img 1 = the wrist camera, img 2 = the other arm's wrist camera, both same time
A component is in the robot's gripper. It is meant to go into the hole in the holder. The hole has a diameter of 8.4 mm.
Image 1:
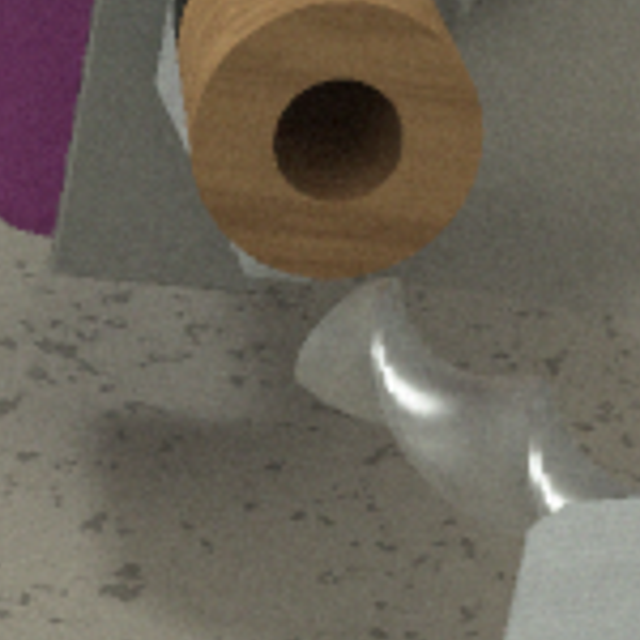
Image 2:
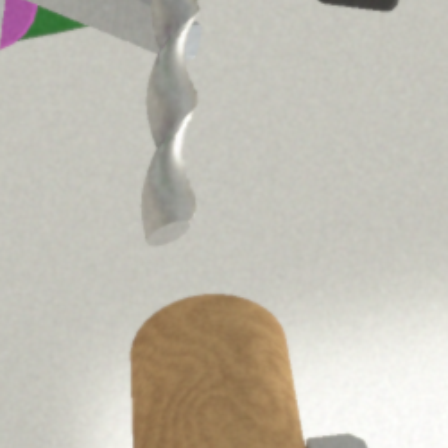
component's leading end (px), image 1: (347, 331)
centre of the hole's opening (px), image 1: (339, 141)
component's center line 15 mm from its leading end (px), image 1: (454, 408)
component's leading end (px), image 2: (168, 233)
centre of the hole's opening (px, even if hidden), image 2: (209, 353)
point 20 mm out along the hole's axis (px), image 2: (198, 248)
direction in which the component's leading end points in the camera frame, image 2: [0.03, 0.76, -0.64]
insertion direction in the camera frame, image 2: [0.12, 0.55, -0.83]
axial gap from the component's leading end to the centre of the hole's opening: 25.1 mm
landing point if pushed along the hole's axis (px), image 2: (177, 363)
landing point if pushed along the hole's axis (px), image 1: (313, 196)

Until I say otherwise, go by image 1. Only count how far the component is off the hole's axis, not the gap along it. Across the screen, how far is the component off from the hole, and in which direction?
2.5 mm to the left

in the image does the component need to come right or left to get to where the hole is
right

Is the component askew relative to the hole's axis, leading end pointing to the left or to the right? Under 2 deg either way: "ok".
left

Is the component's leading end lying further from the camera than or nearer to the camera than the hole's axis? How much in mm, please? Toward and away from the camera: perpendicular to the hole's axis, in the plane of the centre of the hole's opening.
further, 3.2 mm

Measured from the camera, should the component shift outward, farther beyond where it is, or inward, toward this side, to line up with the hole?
Inward
